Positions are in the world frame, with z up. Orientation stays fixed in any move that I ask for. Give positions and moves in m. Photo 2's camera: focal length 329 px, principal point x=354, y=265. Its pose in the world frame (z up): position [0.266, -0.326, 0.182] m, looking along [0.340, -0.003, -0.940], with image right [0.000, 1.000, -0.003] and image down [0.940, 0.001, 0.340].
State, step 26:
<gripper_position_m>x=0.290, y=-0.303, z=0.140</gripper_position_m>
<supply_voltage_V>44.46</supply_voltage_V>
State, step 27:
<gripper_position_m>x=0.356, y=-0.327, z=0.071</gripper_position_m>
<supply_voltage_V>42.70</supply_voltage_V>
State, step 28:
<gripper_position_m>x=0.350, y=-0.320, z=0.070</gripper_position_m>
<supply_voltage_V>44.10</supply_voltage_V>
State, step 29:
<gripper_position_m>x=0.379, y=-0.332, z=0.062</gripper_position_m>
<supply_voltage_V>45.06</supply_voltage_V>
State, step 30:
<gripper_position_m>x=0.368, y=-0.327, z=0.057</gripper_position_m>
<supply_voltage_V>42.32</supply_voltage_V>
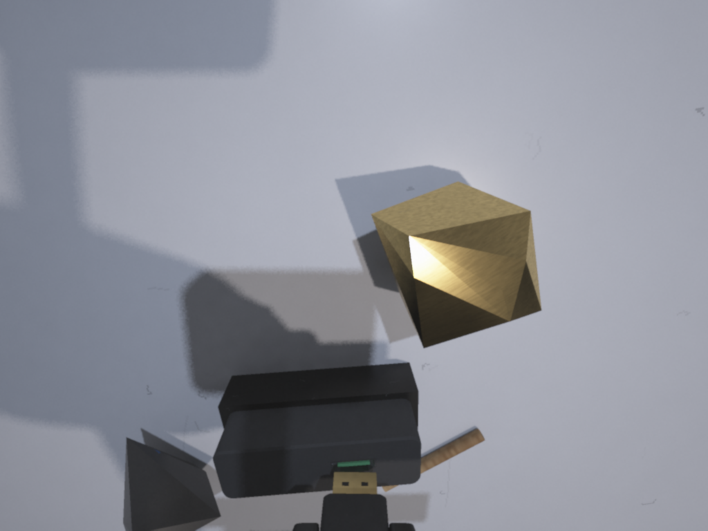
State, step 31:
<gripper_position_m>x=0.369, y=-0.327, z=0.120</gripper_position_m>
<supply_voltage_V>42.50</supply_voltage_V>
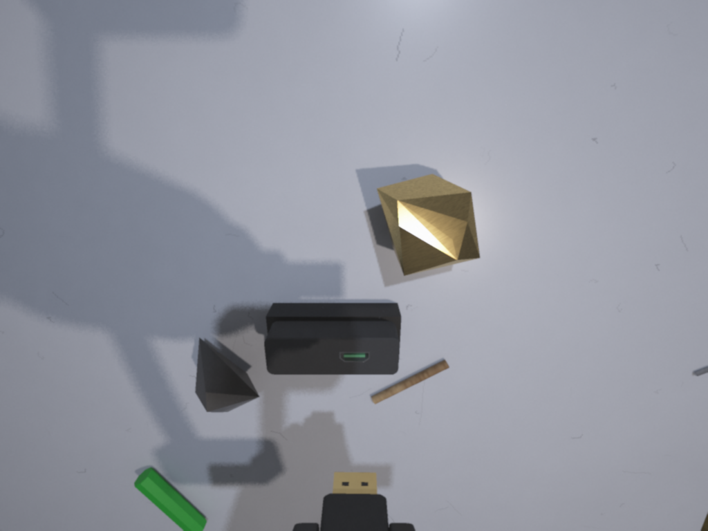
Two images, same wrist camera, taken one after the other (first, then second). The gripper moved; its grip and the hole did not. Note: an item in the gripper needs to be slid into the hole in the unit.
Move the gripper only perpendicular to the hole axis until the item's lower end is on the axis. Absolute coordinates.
x=0.369, y=-0.327, z=0.120
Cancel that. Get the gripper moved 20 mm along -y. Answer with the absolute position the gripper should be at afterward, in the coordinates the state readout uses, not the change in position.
x=0.369, y=-0.347, z=0.120
